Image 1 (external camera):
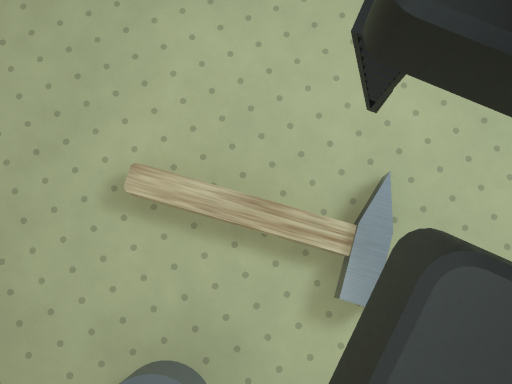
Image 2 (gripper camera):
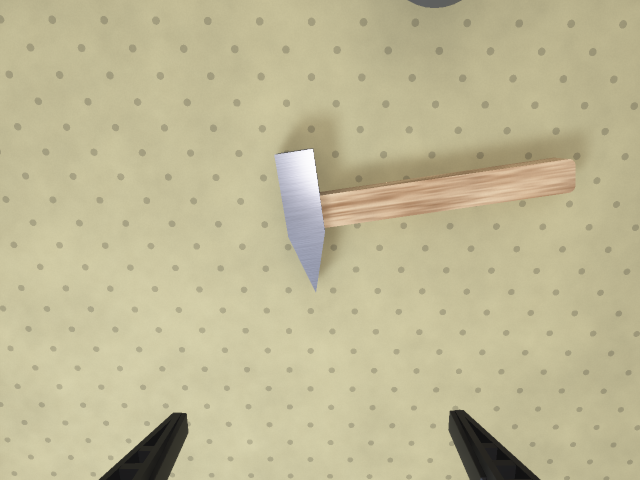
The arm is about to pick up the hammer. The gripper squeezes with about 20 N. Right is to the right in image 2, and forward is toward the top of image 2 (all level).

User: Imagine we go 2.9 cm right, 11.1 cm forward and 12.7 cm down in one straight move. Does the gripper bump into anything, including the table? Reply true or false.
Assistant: false
